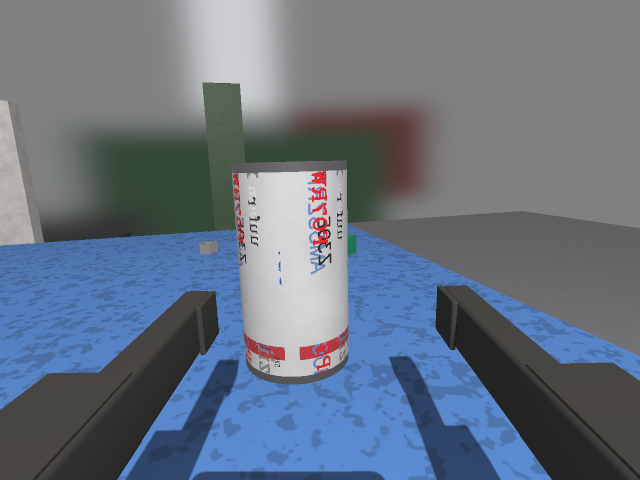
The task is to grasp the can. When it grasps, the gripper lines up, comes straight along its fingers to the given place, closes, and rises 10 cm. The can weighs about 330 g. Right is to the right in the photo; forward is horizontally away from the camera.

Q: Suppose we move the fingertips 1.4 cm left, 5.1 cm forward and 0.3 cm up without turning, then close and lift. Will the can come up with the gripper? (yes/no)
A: no

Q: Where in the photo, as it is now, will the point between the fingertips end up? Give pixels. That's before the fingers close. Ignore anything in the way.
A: (299, 269)

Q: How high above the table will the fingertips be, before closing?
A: 6.4 cm

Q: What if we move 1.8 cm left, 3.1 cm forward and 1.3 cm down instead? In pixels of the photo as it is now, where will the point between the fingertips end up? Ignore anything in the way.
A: (289, 310)

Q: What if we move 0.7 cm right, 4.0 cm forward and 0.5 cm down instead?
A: (338, 287)

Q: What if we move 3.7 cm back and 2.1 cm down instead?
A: (329, 415)

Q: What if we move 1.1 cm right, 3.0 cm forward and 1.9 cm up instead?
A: (346, 247)
